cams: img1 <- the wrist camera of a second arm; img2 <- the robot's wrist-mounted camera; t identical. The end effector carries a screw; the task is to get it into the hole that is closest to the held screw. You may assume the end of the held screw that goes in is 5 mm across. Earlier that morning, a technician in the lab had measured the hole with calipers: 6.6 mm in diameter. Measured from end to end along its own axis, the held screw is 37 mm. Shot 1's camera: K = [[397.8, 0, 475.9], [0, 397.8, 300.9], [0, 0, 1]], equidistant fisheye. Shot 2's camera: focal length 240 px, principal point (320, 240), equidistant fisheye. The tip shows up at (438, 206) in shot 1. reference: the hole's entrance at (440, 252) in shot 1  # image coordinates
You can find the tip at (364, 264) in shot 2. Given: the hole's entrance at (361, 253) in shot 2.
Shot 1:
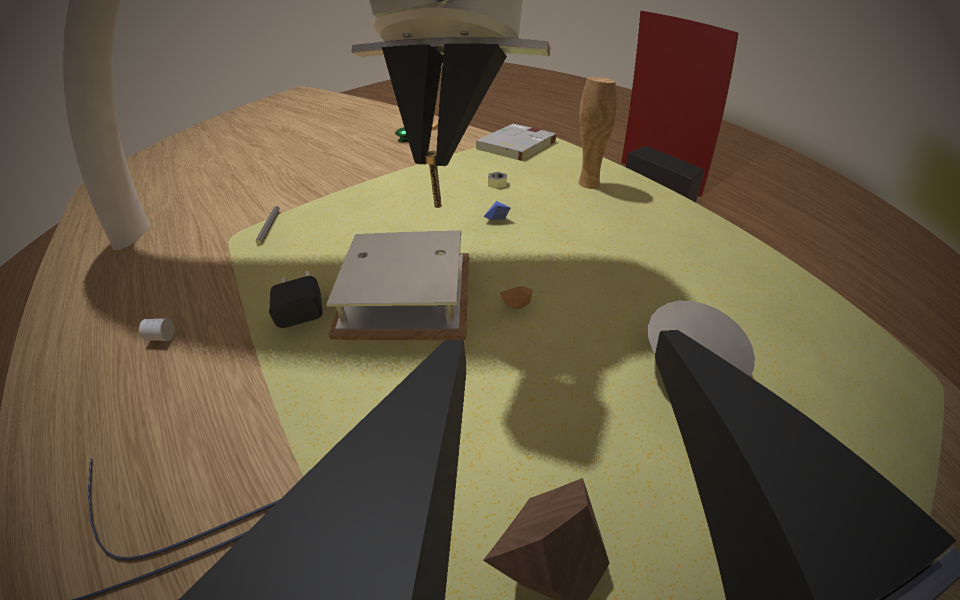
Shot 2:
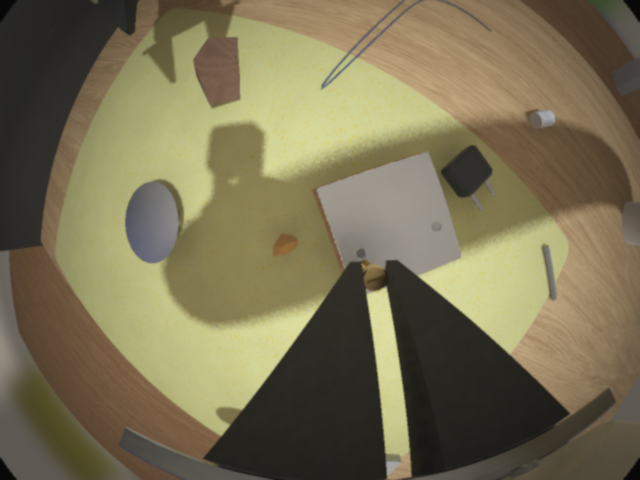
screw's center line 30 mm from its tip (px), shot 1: (432, 163)
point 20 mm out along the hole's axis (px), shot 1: (438, 228)
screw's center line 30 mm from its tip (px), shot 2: (372, 275)
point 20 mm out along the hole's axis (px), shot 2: (364, 258)
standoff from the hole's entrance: 36.7 mm
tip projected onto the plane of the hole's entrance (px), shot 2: (358, 253)
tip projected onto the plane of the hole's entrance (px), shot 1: (442, 253)

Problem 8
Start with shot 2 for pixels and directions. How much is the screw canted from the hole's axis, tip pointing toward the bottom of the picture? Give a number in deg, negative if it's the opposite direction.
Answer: +2

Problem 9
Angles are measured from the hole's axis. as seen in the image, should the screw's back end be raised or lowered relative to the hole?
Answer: it should be lowered.
